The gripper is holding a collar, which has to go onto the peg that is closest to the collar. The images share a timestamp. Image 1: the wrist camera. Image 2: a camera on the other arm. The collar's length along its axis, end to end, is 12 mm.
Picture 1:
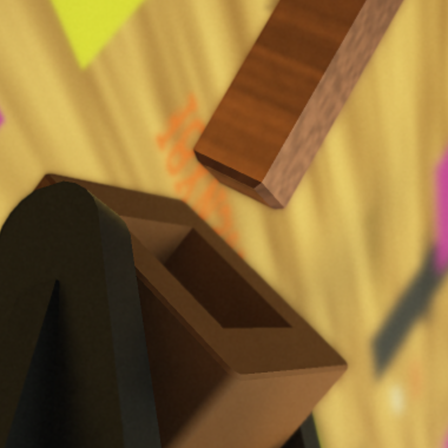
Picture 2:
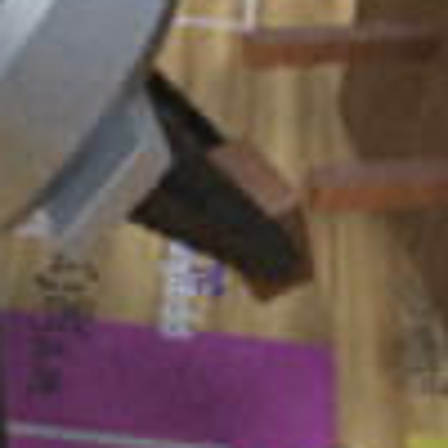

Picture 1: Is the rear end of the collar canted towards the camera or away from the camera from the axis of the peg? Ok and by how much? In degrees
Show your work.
If it were straight, the collar would be seen about 87° from end-on
It's seen about 106° from end-on
Its rear end leans 106 - 87 = 19° away from the camera, so its leading end points towards the camera
=> away, 19°

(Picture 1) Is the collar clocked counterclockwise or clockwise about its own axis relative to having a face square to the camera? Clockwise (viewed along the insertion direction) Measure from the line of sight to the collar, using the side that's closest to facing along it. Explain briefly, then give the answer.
Across its leading end, its midline runs from (119, 184) to (303, 371)
Square to the camera, that would run from (98, 185) to (317, 362)
So it's rolled about 23° counterclockwise
=> counterclockwise

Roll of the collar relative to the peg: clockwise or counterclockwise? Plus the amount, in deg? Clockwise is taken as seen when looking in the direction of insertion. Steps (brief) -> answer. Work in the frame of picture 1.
Across its leading end, its midline runs from (119, 184) to (303, 371)
Matched to the peg, that would run from (121, 184) to (302, 372)
So it's rolled about 1° clockwise
=> clockwise, 1°

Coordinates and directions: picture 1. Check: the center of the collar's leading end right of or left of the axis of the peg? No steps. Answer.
right

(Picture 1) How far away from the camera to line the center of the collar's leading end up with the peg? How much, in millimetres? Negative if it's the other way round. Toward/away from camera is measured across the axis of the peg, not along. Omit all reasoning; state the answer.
-3.7

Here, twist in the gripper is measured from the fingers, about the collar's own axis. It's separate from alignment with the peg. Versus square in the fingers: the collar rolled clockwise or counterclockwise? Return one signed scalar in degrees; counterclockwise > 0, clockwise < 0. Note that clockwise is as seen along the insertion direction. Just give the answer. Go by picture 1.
-16

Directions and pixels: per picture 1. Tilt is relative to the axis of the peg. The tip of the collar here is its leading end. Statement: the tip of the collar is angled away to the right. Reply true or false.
true

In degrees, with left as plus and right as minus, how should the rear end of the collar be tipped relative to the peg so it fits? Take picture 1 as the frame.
-8°
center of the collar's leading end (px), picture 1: (206, 272)
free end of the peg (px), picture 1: (235, 186)
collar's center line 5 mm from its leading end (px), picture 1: (169, 318)
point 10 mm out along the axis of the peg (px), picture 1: (171, 298)
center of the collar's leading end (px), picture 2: (280, 206)
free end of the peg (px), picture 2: (308, 190)
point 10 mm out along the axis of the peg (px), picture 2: (259, 193)
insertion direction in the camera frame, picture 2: [0.98, -0.06, 0.19]
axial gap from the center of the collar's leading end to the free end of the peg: 6.7 mm
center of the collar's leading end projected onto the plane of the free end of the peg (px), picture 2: (314, 204)
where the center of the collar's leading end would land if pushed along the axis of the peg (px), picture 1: (248, 200)
